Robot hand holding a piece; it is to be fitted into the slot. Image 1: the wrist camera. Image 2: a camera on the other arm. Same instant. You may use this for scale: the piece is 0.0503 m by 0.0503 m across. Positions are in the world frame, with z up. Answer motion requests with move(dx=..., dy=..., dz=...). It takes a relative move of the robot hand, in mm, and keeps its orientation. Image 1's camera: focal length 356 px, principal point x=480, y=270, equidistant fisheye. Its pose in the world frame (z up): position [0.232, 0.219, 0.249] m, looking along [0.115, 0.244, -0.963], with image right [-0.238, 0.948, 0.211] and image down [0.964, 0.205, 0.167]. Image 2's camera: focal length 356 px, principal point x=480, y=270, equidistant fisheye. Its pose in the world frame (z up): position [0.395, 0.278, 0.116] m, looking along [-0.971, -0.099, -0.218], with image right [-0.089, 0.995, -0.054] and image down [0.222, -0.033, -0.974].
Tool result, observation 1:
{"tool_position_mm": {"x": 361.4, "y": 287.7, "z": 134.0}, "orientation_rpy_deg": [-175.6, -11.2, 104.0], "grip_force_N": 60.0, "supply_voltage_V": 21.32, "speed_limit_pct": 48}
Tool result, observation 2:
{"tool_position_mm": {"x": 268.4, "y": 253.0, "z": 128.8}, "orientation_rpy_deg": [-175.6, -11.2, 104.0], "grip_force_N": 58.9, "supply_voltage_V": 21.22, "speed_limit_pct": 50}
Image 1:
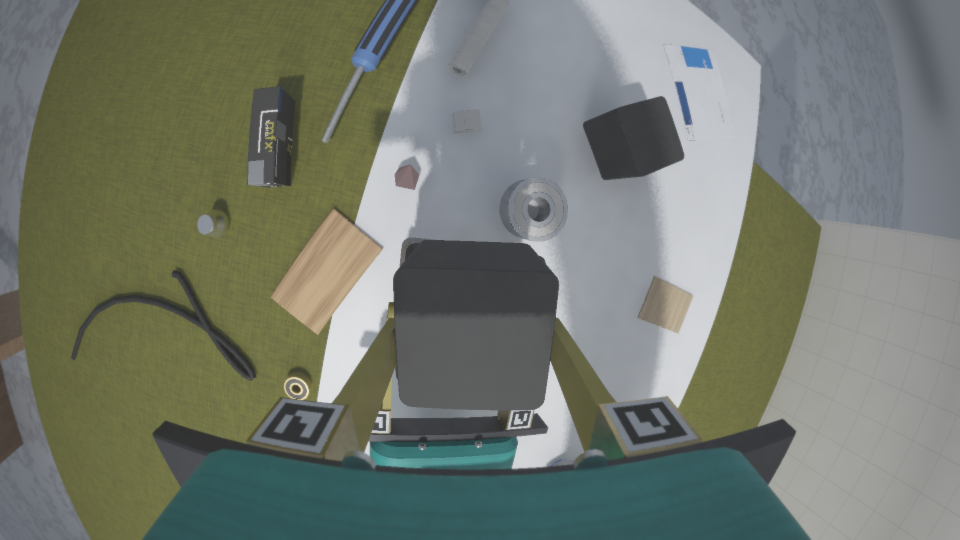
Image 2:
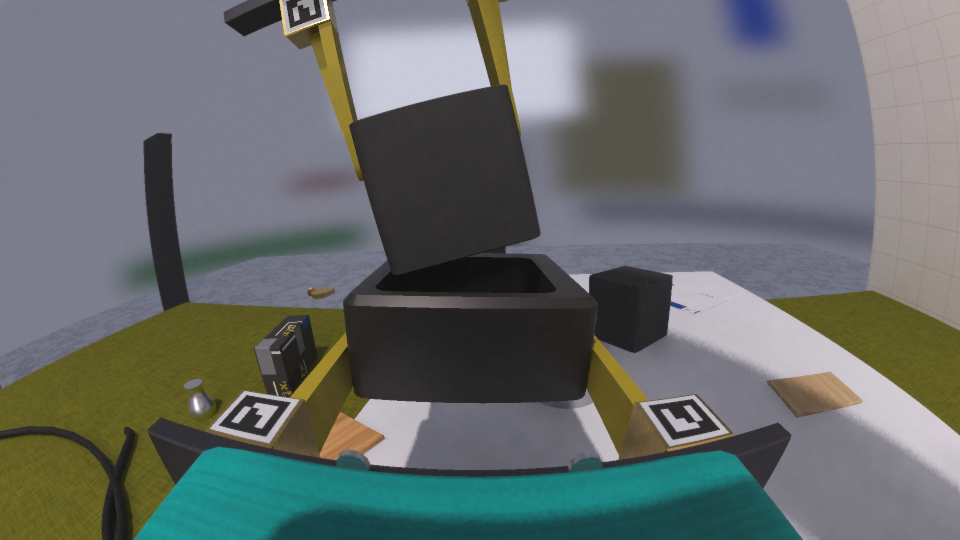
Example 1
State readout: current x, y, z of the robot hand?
{"x": 268.4, "y": 253.0, "z": 128.8}

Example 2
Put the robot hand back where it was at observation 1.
move(dx=93.0, dy=34.7, dz=5.2)
